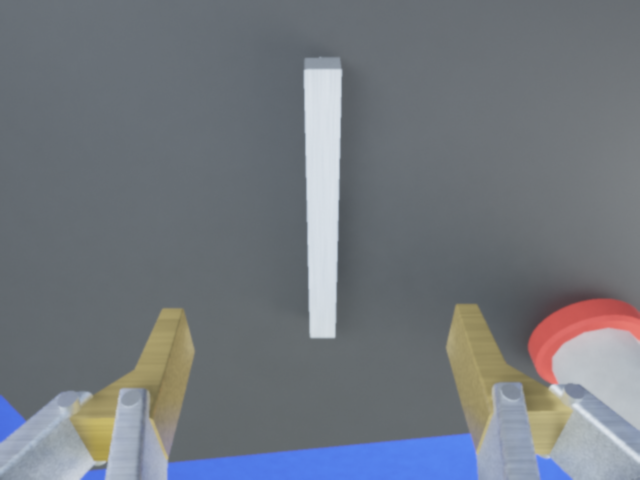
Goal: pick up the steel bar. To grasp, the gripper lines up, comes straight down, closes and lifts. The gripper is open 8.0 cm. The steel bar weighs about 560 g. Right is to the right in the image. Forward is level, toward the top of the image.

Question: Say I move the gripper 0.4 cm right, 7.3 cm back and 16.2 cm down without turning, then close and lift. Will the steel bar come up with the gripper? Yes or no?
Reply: Yes

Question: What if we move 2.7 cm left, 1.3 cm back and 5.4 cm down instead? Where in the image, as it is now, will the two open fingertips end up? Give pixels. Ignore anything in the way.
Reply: (155, 250) and (350, 247)

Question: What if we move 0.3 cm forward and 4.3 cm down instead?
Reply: (211, 237) and (426, 234)
